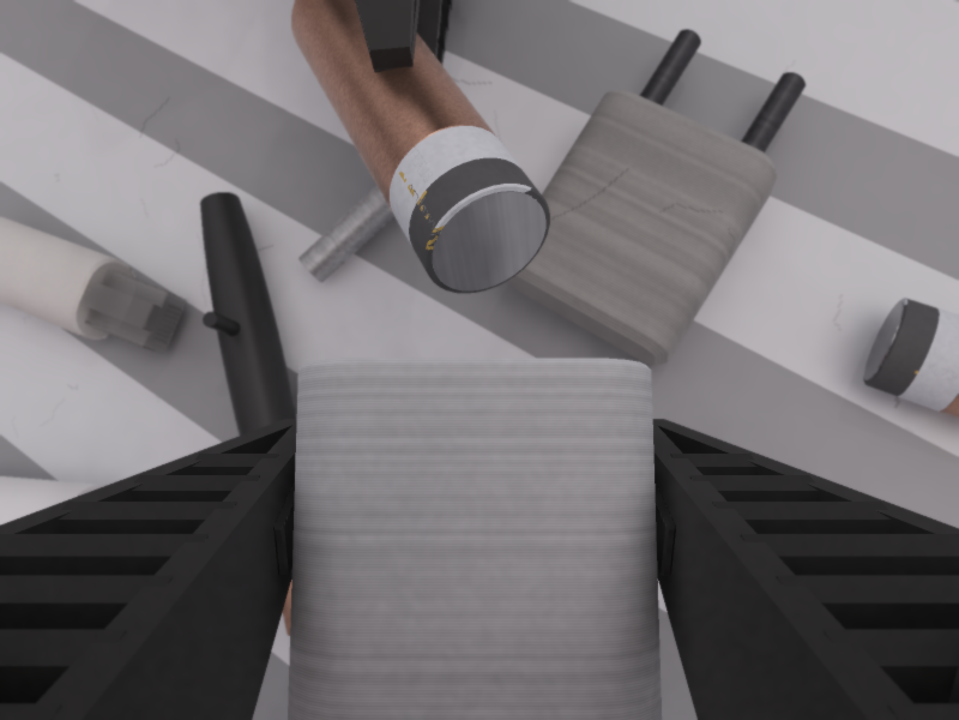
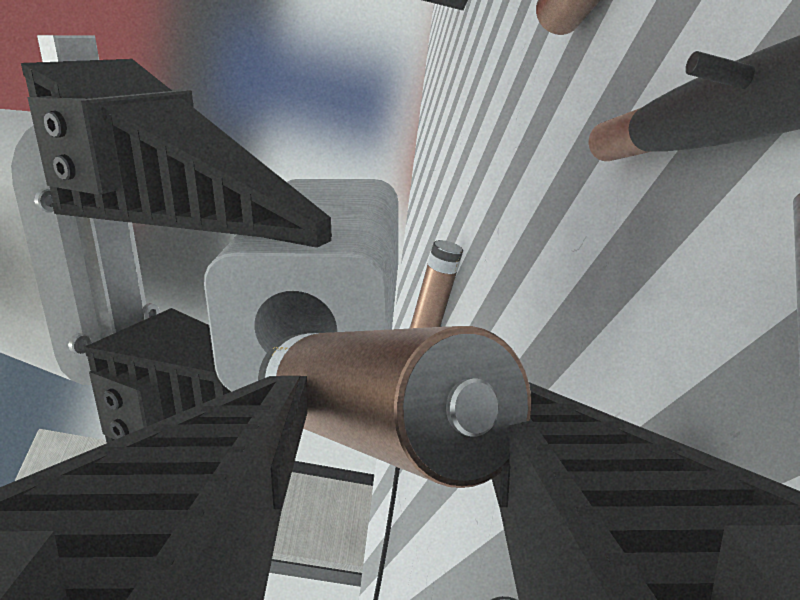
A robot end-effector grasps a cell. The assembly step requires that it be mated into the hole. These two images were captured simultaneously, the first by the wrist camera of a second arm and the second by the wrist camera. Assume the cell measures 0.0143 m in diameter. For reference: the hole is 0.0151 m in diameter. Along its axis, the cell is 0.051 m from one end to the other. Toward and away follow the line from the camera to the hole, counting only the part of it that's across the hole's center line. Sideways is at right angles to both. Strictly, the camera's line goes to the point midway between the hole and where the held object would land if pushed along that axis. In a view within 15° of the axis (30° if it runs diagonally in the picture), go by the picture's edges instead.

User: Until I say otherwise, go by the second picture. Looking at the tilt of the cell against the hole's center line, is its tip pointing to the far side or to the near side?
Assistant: Far side
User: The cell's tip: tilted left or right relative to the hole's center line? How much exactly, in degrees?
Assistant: 16 degrees left
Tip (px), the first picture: x=490, y=244
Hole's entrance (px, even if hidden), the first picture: x=473, y=379
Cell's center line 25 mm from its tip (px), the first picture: x=404, y=114
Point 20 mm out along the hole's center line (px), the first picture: x=473, y=179
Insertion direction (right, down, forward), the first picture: [0.00, 0.99, -0.13]
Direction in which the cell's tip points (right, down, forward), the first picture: [0.41, 0.72, -0.56]
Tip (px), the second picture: x=301, y=378
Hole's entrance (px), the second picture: x=295, y=329
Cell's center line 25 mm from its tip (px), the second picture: x=361, y=388
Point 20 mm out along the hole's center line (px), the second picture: x=271, y=386
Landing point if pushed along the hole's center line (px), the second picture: x=315, y=338
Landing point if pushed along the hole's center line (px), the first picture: x=490, y=383
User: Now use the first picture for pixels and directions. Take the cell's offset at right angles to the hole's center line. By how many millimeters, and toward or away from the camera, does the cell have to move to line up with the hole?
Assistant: 3.5 mm toward the camera.
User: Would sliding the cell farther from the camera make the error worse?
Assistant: Yes
